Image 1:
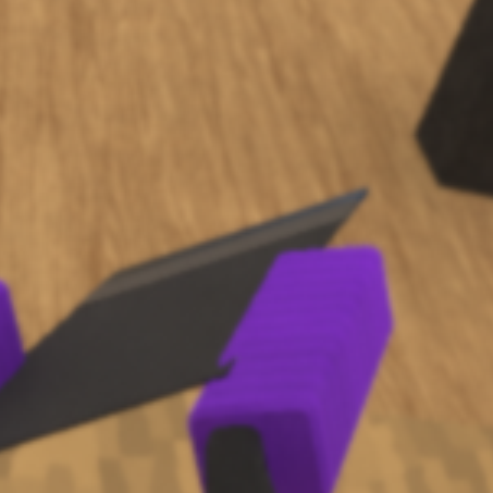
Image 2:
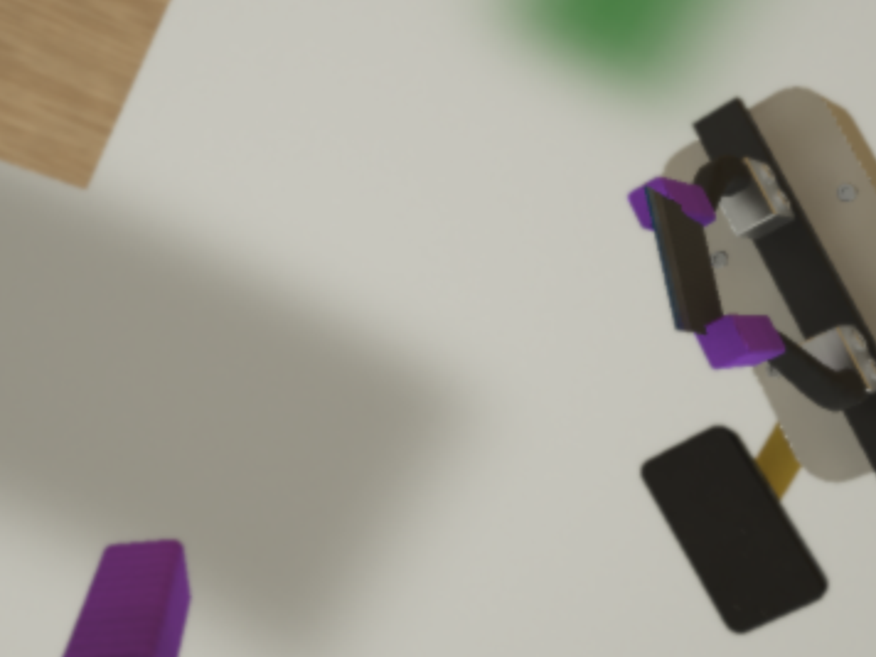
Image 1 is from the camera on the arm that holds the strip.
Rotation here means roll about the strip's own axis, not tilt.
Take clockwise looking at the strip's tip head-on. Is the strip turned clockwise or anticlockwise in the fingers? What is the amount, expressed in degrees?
clockwise, 13.6°
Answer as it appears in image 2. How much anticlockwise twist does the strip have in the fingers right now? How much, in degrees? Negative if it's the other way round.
-13.6
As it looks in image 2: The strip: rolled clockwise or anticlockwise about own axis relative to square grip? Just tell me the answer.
clockwise
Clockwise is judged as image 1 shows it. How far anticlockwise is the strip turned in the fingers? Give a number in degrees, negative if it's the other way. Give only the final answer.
13.6
